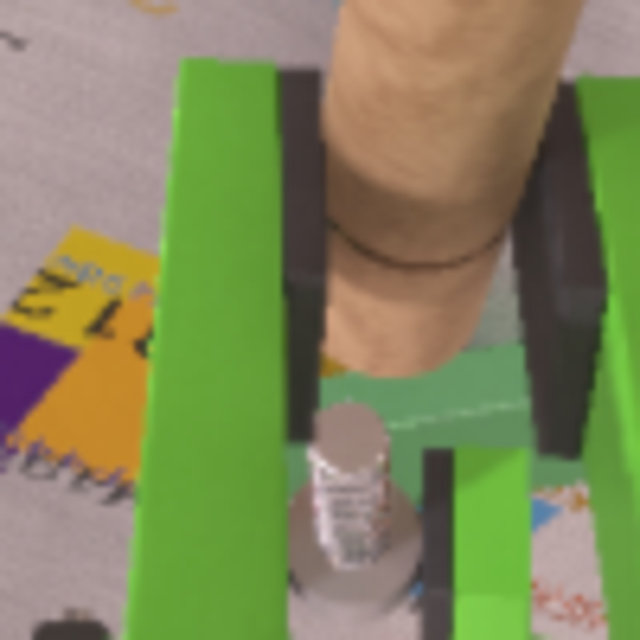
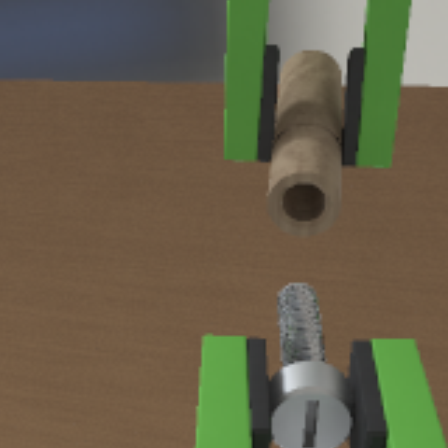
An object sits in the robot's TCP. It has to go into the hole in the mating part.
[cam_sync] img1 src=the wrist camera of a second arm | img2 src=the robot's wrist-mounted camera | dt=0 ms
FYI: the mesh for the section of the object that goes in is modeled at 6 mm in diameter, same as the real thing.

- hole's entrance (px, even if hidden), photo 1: (389, 289)
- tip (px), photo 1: (349, 437)
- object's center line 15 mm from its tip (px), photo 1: (350, 503)
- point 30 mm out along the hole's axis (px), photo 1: (350, 446)
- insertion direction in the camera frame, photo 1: [-0.03, -0.45, -0.89]
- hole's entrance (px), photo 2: (303, 204)
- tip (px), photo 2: (297, 298)
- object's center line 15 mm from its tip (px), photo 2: (303, 359)
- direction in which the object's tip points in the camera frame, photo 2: [0.06, -0.59, 0.80]
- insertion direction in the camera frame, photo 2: [0.15, -0.59, 0.79]
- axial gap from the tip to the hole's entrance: 28 mm
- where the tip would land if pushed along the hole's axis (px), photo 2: (302, 204)
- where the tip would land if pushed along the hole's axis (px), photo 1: (385, 289)
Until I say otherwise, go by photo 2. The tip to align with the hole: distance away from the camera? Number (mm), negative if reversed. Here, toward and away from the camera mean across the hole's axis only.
0
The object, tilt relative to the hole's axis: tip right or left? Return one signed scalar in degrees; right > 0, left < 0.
-5
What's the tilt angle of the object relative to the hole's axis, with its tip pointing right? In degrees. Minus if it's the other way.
-5
